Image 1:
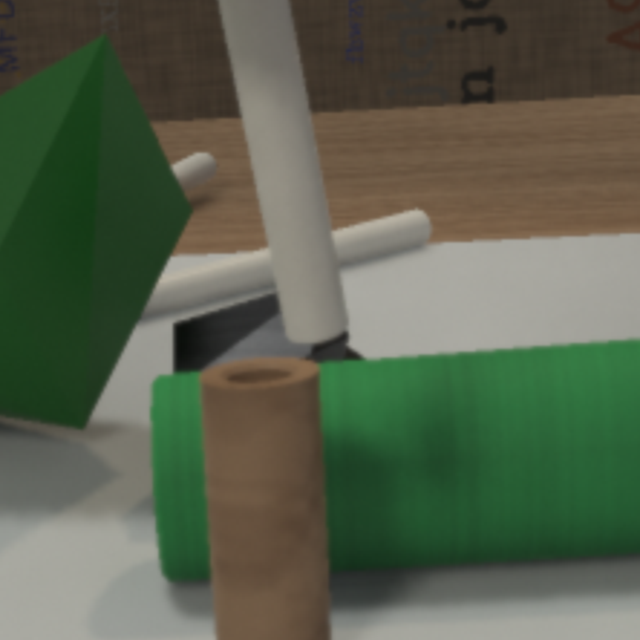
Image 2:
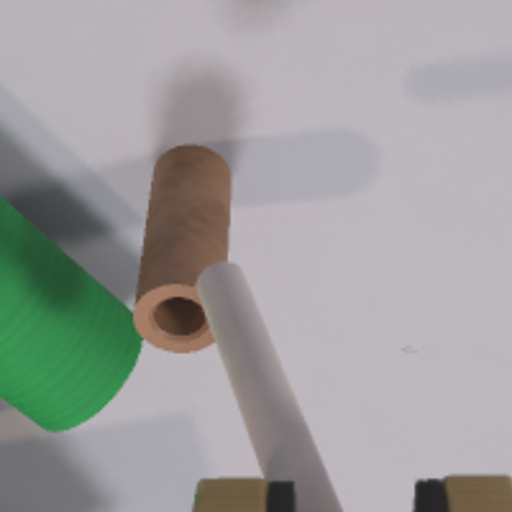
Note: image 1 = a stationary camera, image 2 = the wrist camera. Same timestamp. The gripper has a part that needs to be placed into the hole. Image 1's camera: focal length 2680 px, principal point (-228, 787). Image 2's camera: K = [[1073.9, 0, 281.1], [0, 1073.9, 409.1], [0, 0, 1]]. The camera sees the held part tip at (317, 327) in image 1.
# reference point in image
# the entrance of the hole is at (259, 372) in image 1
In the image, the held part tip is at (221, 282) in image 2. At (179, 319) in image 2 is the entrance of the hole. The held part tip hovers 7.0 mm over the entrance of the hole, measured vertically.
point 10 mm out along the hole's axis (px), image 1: (253, 272)
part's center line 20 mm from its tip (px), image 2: (265, 397)
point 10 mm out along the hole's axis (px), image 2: (174, 374)
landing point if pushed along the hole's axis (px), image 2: (223, 244)
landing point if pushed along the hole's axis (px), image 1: (320, 400)
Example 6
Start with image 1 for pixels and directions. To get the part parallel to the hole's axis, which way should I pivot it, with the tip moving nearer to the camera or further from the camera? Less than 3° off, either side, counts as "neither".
nearer
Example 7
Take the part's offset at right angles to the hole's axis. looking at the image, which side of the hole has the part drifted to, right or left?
right
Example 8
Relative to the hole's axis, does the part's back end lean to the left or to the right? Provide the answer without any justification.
left
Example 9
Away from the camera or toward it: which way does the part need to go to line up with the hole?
away
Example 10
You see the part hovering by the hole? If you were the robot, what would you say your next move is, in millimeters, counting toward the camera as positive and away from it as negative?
-12 mm
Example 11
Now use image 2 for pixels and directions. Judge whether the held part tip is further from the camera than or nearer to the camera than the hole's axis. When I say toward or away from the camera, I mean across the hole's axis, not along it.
nearer
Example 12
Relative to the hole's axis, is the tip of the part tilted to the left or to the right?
left
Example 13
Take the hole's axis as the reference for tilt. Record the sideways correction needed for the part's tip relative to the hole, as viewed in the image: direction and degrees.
Right, 15°
